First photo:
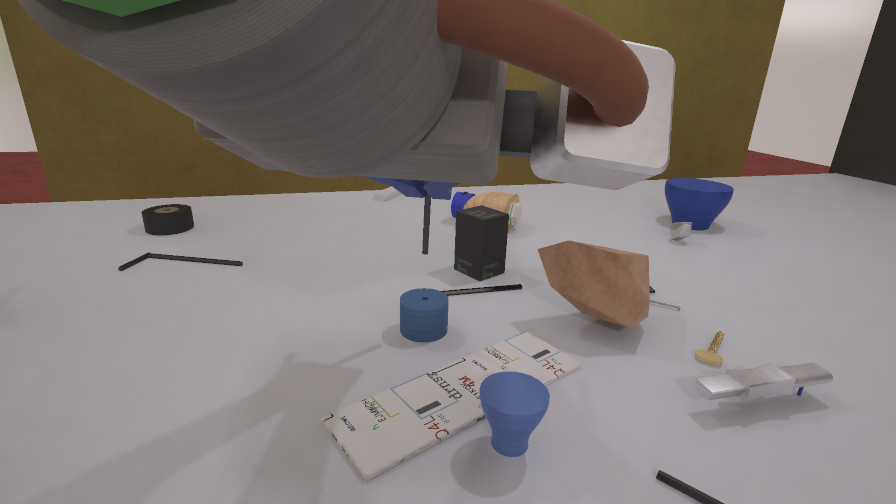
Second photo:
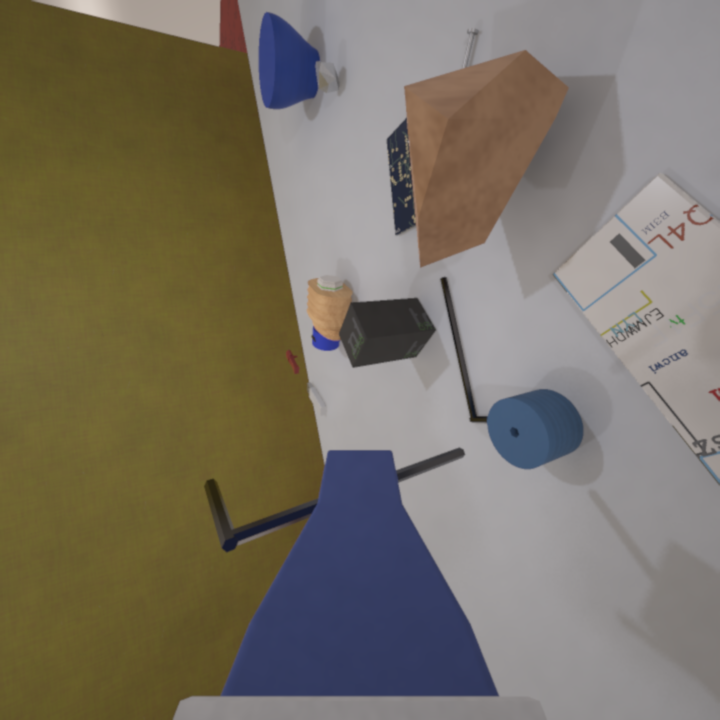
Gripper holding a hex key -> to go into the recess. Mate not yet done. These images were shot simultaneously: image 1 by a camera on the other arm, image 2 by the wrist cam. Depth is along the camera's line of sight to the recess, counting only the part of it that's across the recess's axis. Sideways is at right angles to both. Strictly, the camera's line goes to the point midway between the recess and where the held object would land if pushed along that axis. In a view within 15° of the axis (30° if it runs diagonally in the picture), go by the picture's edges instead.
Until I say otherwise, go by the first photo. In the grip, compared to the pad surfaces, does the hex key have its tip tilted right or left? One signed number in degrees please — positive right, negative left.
-3

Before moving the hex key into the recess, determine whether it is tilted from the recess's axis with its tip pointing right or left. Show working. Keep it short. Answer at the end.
Tip at [425, 253]
30 mm back along its center line: [427, 199]
If it were straight, that would be at [425, 198]
The difference has a component of 1.8 px right
At about 2.0 px/mm, that's 1.8 / 2.0 = 0.9 mm
Its rear end leans asin(0.9 / 30) = 2° that way, so its tip points left
Answer: Left

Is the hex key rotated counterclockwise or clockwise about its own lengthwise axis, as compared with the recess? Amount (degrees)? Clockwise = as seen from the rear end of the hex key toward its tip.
Can't tell exactly from this view: somewhere between 7° clockwise and 21° counterclockwise. I'd look again from closer, or from another side.

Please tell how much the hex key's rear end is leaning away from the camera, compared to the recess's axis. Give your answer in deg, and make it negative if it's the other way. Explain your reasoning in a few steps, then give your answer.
If it were straight, the hex key would be seen about 69° from end-on
It's seen about 63° from end-on
Its rear end leans 69 - 63 = 6° towards the camera, so its tip points away from the camera
Answer: -6

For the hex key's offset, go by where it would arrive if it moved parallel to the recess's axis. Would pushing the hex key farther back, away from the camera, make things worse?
No
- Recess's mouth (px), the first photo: [424, 298]
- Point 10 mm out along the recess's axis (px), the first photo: [425, 281]
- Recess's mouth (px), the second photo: [514, 432]
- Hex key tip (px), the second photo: [461, 452]
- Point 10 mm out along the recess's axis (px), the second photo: [495, 438]
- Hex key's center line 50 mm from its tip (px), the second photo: [328, 502]
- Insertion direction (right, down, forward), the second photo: [0.89, -0.14, 0.43]
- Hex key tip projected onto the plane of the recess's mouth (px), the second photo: [516, 433]
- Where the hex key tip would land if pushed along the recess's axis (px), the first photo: [424, 299]
